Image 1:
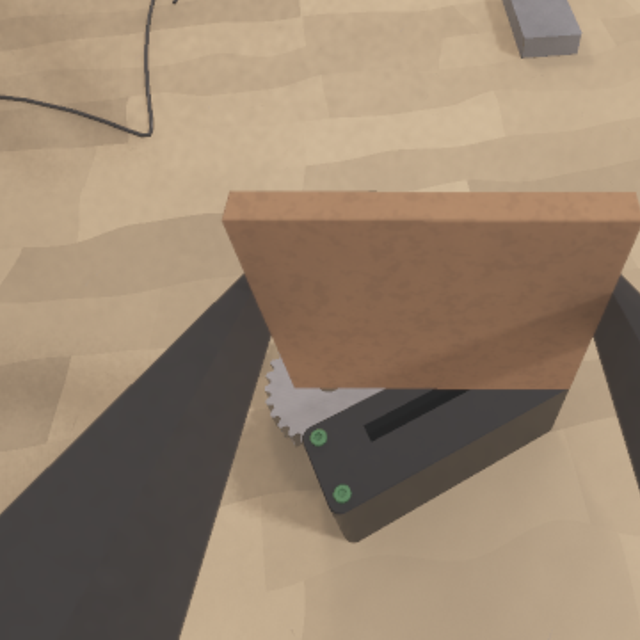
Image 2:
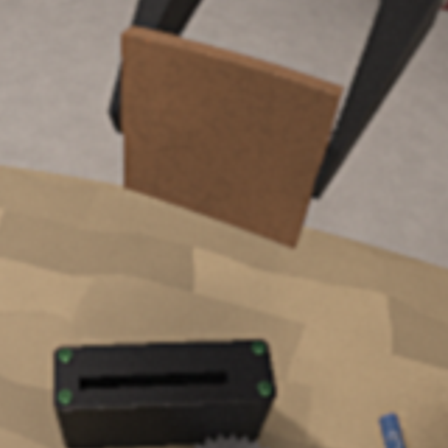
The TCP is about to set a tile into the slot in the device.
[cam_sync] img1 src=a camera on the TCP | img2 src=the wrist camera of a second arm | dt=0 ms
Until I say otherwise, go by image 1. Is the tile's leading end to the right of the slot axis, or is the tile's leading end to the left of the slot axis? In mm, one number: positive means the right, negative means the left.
-4.7

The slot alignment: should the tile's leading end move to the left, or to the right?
Right

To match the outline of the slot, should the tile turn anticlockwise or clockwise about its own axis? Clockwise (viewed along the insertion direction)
Anticlockwise

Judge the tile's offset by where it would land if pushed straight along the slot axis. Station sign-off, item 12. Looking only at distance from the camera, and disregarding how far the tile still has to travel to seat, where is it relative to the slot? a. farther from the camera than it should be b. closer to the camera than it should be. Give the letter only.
b

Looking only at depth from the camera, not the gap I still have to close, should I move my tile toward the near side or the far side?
Toward the far side.
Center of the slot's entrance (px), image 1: (447, 391)
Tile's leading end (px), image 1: (431, 377)
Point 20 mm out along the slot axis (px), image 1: (449, 368)
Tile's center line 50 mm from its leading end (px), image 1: (431, 255)
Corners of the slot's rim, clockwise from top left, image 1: (363, 425), (517, 345), (526, 359), (371, 442)
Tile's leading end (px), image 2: (210, 212)
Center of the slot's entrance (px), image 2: (153, 380)
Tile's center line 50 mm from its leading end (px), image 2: (225, 94)
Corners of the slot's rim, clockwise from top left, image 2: (78, 376), (227, 370), (229, 384), (78, 390)
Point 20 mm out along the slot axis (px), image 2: (155, 355)
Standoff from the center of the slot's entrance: 78.1 mm
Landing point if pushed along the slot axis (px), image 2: (192, 334)
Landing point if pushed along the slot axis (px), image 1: (431, 474)

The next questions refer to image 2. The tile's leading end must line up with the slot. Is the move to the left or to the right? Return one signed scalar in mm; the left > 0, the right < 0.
14.9

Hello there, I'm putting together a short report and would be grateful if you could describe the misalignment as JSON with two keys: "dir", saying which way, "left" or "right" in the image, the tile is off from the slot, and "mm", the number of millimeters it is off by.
{"dir": "right", "mm": 14.9}

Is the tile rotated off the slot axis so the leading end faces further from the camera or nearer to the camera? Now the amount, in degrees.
0°
